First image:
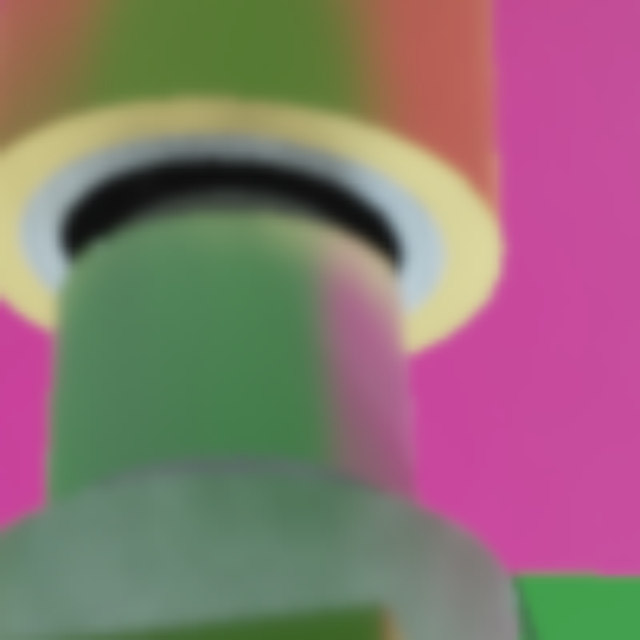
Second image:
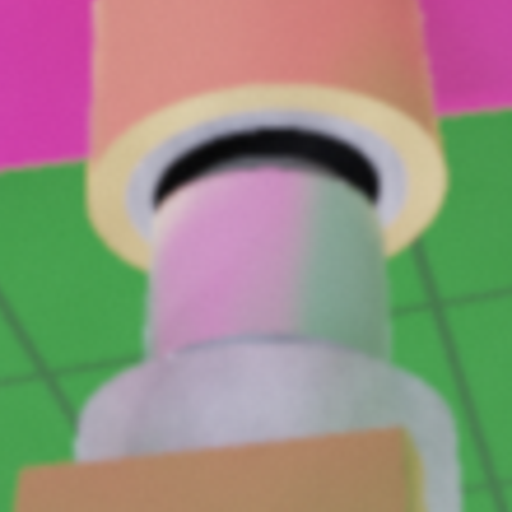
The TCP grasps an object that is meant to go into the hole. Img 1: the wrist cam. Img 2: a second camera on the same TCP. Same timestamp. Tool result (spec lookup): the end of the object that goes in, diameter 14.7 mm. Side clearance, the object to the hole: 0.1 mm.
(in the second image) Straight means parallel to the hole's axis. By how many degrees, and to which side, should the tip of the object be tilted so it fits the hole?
3.6° to the left
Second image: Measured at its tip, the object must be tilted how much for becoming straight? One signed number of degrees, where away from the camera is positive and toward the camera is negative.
+1.7°
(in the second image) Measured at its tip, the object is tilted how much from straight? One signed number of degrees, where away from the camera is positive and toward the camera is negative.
-1.7°
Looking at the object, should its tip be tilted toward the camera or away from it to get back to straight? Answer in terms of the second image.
away
